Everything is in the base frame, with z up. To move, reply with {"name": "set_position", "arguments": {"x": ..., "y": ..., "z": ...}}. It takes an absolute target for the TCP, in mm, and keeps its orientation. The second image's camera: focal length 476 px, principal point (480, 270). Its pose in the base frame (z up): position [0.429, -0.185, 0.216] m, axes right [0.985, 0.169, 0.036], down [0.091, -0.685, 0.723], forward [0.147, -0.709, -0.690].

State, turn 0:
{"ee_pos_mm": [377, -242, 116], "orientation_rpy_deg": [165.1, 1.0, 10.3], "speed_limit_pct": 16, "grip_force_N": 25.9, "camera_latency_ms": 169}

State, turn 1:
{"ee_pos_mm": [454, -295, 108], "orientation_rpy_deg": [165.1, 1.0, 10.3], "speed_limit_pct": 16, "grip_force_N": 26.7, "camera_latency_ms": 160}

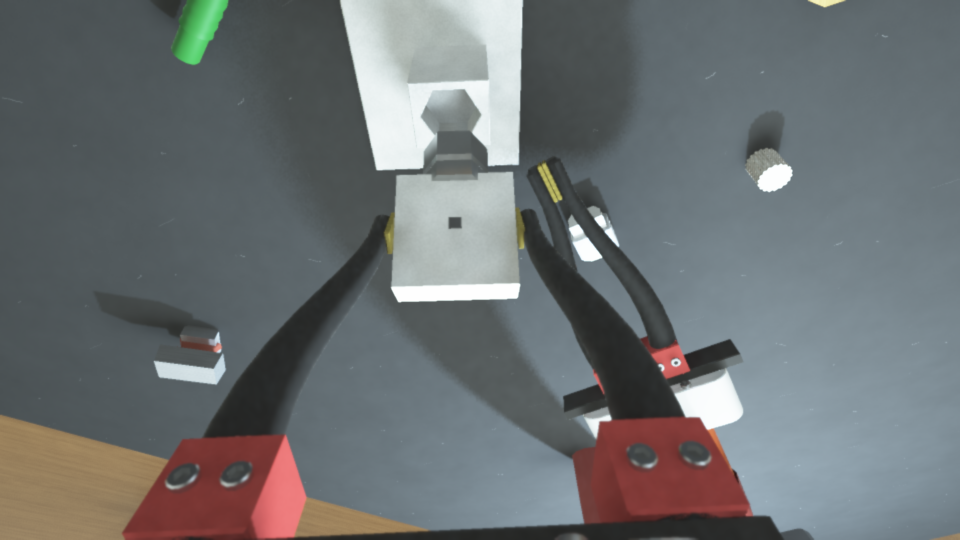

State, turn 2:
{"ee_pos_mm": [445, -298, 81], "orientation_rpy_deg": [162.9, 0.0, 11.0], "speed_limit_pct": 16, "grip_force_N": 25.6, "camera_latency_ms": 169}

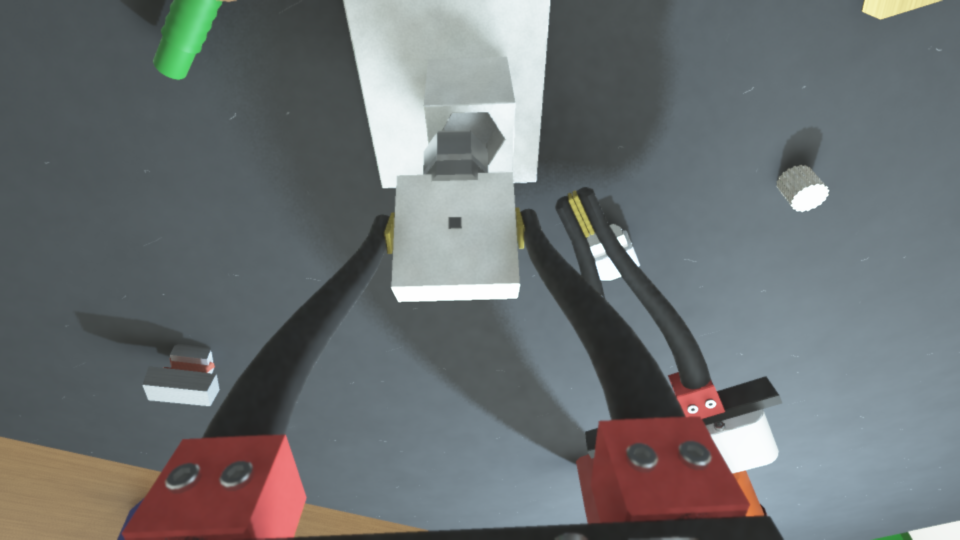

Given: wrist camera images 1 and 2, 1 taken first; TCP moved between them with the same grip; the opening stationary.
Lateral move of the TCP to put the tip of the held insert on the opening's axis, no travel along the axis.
{"name": "set_position", "arguments": {"x": 451, "y": -297, "z": 81}}
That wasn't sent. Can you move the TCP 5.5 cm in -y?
{"name": "set_position", "arguments": {"x": 445, "y": -353, "z": 81}}
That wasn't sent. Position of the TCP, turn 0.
[377, -242, 116]
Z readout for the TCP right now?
81 mm
